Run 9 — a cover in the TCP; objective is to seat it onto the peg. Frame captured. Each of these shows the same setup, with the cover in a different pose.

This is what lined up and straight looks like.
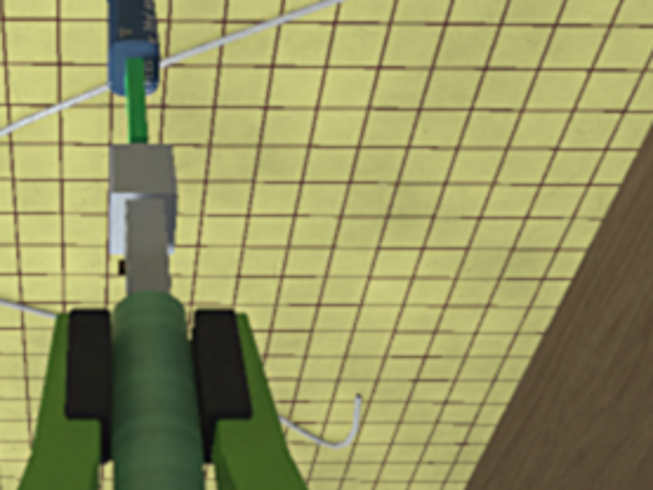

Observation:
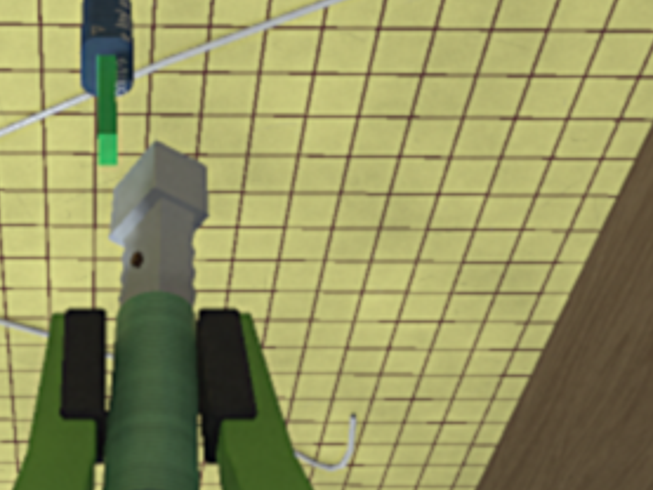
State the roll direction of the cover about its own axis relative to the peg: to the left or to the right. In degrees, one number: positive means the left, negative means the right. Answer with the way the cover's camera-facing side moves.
-30
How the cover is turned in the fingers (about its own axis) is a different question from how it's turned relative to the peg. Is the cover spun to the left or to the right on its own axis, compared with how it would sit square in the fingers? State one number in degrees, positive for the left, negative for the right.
-30
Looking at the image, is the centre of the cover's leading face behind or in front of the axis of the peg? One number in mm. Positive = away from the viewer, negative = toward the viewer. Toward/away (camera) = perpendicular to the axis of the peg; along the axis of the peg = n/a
5.4
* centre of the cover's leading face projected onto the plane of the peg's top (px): (158, 169)
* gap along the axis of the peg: 2.0 mm

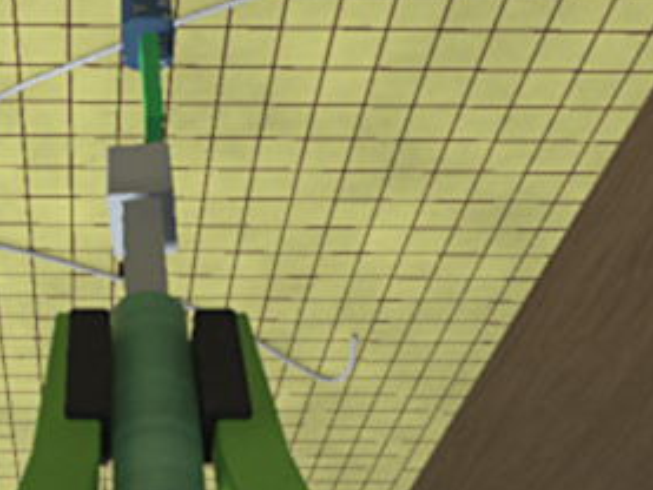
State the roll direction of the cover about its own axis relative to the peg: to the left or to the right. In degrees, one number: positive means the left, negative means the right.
5
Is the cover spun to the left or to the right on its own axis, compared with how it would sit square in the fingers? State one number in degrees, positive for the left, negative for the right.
5
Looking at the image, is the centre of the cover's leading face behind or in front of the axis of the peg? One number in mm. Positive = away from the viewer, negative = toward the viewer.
0.9
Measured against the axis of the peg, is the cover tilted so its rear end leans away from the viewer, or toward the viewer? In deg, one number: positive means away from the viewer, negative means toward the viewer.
-5
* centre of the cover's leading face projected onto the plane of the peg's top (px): (138, 134)
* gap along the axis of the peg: 9.6 mm

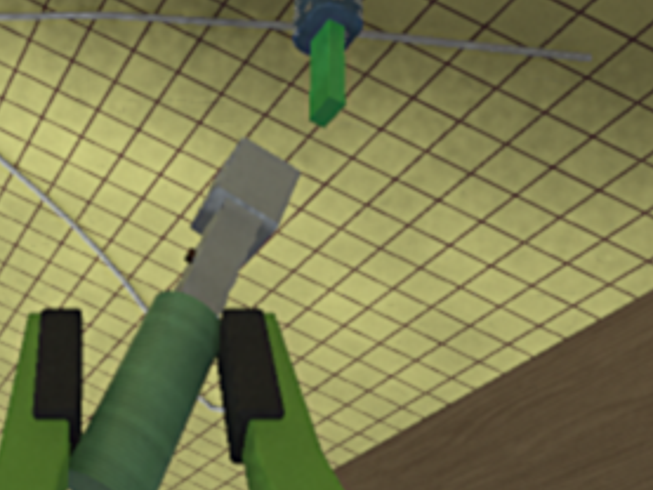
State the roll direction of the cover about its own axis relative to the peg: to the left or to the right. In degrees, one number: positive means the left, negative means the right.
6
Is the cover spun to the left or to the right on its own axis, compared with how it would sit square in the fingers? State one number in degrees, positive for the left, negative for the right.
-14
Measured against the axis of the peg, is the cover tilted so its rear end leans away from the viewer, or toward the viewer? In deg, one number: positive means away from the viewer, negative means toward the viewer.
2
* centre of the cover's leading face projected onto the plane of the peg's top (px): (263, 104)
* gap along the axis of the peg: 18.0 mm

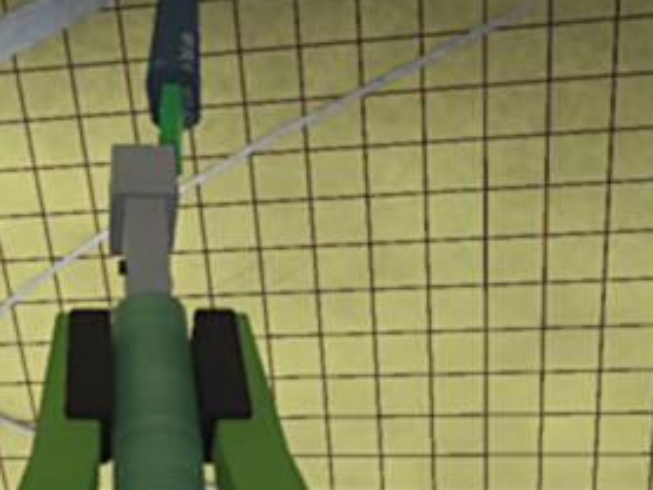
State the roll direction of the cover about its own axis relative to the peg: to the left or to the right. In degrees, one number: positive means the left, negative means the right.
-12
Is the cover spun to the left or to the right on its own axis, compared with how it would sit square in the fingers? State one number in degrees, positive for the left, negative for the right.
-2
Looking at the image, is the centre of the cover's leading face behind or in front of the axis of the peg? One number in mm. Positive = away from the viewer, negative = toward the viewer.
1.2
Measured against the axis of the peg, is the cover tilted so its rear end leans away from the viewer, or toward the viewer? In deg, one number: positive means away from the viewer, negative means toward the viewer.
14
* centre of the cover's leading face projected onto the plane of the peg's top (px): (141, 161)
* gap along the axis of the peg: 4.4 mm
